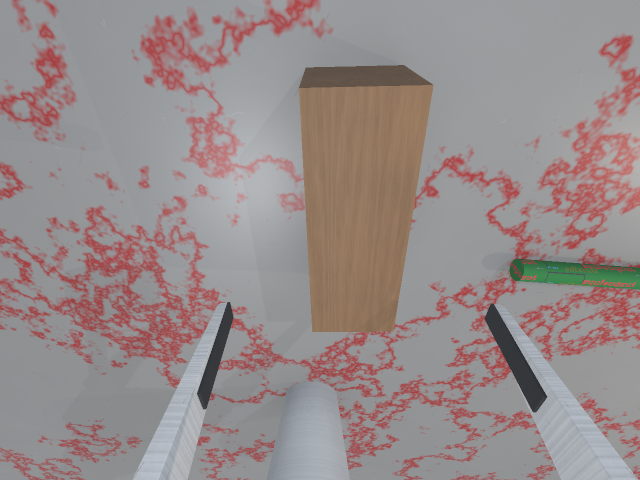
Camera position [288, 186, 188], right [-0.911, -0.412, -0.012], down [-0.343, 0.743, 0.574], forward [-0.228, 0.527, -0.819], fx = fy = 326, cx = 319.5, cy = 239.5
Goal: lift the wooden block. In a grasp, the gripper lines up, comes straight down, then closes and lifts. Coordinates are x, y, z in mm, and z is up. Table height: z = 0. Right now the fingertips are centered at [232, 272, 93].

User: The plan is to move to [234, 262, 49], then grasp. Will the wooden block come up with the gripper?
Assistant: Yes

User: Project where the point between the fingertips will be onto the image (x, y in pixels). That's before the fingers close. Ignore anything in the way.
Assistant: [357, 231]
